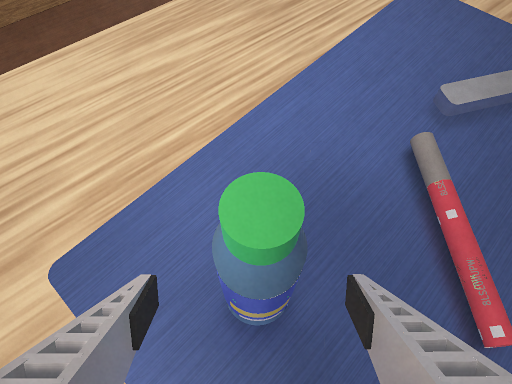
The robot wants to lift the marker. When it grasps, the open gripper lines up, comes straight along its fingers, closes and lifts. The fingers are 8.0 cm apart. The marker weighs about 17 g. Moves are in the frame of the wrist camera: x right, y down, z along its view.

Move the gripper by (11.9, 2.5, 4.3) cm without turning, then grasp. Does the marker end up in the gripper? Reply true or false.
true

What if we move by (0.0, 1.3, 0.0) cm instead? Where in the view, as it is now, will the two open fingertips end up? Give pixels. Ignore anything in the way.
(158, 320) and (345, 319)

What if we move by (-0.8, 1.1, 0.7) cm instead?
(143, 310) and (322, 309)

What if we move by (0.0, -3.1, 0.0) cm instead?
(158, 216) and (345, 216)

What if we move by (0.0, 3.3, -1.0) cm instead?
(151, 381) and (352, 380)
